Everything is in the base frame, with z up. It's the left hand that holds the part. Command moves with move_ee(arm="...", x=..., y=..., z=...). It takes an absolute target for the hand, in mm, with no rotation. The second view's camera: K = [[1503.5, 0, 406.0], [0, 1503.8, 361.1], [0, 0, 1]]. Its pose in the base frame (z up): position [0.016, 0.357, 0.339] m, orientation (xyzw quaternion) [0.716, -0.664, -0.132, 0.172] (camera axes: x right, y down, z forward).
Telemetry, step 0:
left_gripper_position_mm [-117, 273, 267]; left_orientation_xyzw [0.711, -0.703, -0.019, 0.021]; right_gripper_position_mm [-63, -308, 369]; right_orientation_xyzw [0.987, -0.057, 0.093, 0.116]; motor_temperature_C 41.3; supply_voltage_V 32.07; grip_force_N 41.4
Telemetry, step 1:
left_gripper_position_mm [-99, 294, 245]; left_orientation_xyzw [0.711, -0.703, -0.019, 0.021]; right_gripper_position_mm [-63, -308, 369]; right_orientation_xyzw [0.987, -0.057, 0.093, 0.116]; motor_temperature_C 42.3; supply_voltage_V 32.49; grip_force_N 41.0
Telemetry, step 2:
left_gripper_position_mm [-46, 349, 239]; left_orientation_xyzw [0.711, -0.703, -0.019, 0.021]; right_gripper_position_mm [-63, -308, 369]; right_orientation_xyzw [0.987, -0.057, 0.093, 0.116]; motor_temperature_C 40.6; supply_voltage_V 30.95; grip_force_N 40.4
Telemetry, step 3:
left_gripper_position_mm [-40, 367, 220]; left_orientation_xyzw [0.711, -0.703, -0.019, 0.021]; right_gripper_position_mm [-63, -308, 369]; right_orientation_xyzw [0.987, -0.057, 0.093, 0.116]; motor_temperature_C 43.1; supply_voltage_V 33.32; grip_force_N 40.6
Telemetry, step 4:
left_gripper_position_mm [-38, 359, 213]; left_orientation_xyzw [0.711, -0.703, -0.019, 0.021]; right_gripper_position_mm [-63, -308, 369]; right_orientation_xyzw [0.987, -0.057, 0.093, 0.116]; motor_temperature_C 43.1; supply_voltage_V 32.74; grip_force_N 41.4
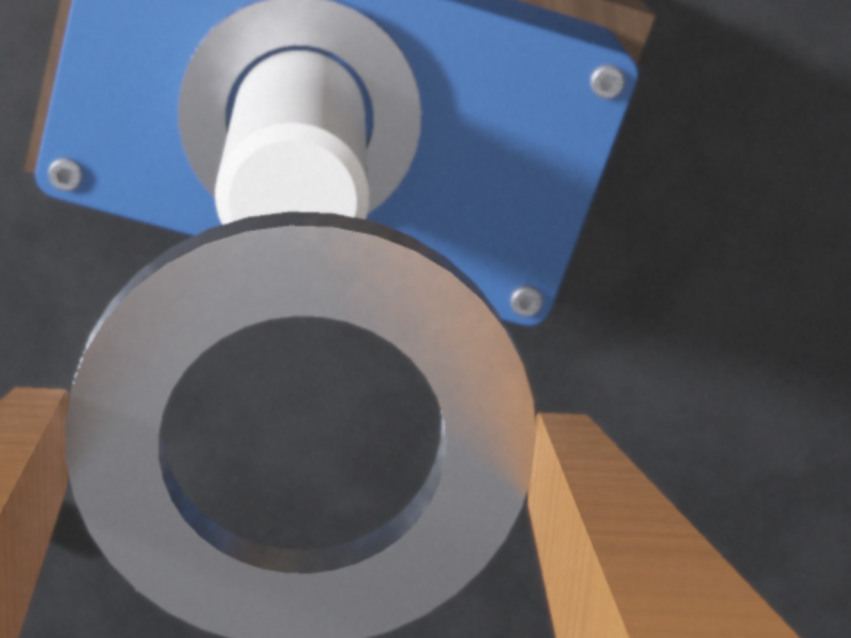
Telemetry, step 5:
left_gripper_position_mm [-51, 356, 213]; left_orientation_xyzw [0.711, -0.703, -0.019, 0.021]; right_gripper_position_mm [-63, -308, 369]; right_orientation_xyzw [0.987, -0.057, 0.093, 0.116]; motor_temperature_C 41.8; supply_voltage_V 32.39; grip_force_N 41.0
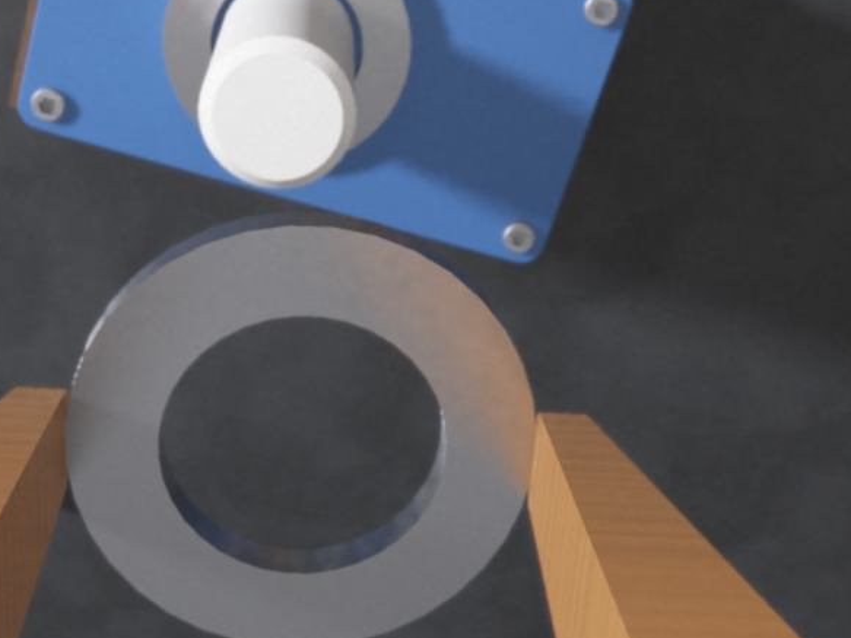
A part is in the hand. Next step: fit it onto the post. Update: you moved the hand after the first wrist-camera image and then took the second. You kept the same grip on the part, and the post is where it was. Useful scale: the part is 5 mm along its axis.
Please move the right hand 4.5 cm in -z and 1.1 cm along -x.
move_ee(arm="right", x=-74, y=-308, z=324)
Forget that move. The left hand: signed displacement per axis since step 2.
[-5, 7, -26]
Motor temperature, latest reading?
41.8 C
